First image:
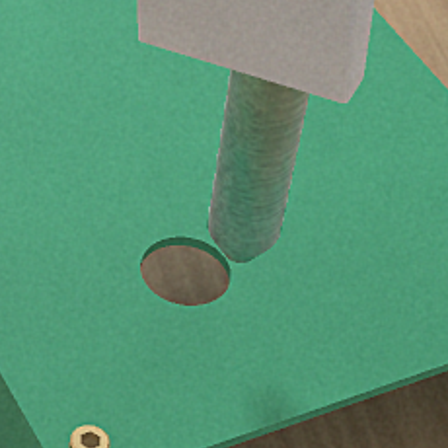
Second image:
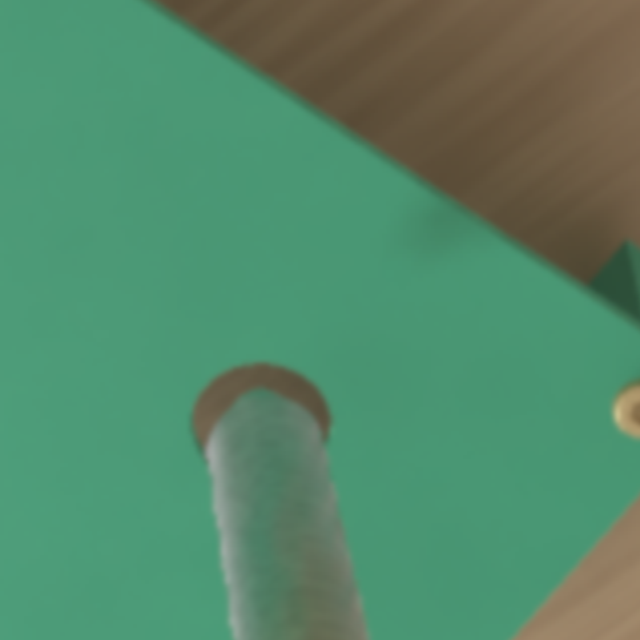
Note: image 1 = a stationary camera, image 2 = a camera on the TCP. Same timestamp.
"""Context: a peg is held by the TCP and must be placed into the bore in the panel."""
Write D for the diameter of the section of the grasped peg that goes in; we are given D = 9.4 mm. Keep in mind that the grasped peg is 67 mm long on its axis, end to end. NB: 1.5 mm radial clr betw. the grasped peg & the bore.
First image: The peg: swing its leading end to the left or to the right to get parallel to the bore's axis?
Left

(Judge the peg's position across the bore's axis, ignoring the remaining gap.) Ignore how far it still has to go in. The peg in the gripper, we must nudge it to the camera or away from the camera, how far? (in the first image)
Away from the camera, 2 mm.

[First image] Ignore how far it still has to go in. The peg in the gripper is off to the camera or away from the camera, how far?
To the camera, 2 mm.

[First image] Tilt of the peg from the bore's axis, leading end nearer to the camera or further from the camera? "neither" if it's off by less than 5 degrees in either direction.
Further

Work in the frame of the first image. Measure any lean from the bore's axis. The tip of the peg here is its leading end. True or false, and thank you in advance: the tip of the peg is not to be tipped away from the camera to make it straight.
True

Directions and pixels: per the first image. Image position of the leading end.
x=239, y=249

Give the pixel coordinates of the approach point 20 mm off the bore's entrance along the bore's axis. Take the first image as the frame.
x=207, y=172

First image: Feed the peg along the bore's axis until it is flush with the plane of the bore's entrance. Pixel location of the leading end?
x=229, y=291

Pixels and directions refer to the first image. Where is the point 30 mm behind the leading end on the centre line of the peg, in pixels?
x=264, y=110

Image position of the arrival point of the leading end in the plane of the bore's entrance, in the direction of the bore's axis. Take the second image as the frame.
x=262, y=358

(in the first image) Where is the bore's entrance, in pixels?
x=185, y=270

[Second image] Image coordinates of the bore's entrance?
x=261, y=425

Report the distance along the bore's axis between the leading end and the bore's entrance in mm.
9 mm

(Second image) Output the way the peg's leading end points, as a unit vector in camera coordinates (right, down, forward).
[-0.14, -0.33, 0.93]

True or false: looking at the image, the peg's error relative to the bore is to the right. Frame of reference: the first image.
True

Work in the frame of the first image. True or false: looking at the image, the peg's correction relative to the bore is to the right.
False

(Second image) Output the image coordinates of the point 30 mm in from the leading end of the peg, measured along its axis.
x=300, y=631

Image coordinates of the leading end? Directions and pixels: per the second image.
x=258, y=412
